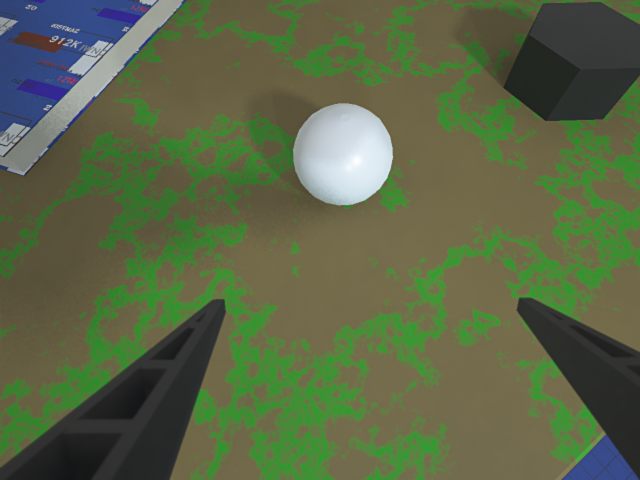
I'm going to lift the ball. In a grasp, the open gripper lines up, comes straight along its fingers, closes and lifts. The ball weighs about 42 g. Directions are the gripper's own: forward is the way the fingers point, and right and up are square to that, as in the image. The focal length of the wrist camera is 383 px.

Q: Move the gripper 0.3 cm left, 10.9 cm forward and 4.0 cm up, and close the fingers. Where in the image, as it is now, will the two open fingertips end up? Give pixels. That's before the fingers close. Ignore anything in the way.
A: (259, 132) and (424, 132)

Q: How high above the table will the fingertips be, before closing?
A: 3.0 cm

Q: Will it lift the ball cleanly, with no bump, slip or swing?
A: Yes
